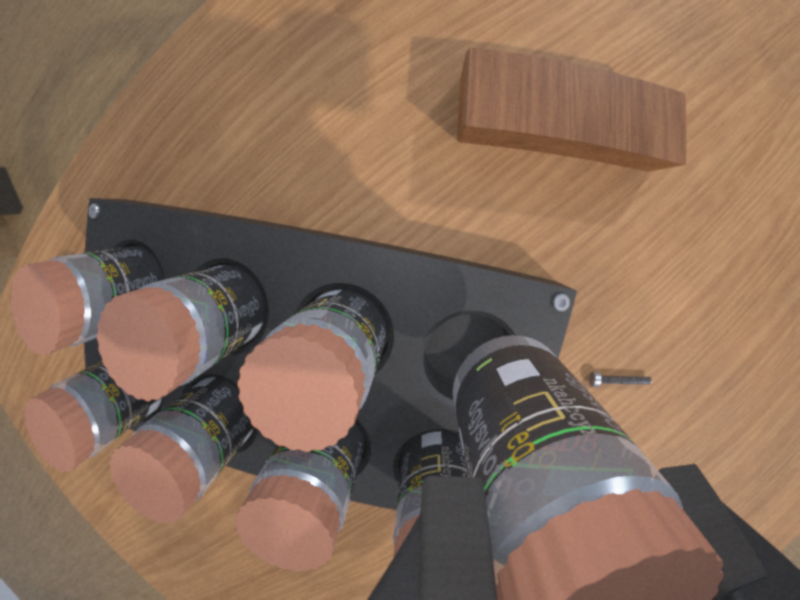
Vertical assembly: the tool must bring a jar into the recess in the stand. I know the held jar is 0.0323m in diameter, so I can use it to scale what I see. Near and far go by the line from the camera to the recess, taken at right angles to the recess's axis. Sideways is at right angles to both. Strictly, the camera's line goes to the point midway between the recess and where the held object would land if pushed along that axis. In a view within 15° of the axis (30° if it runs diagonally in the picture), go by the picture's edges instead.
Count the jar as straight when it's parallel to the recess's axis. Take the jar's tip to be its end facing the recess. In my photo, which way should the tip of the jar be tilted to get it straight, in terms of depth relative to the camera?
Away from the camera
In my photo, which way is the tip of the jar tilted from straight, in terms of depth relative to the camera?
Toward the camera
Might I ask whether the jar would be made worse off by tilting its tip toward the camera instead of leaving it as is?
Yes
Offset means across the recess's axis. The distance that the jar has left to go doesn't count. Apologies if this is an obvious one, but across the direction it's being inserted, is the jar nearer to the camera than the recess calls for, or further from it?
nearer
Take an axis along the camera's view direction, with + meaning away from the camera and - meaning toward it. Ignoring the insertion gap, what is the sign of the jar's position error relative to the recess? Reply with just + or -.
-
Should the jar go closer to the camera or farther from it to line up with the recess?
Farther
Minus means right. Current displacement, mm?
-8 mm
